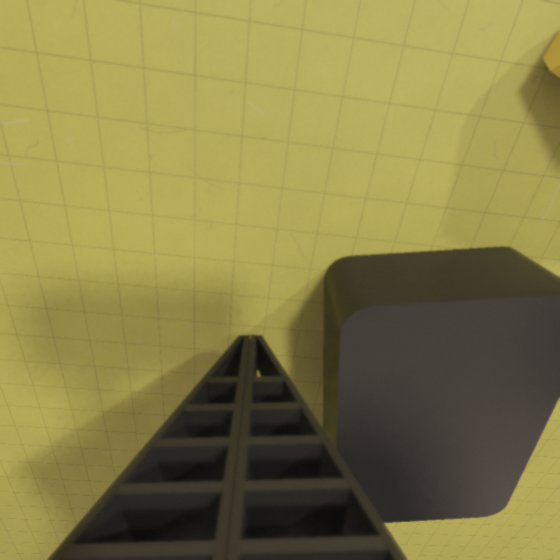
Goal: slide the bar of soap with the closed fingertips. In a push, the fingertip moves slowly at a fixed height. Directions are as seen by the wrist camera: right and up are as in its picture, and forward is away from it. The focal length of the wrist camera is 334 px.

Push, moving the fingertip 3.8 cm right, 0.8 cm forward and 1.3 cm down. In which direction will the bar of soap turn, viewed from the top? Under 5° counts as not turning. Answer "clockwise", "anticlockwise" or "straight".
straight

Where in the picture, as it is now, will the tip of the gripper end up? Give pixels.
[373, 387]
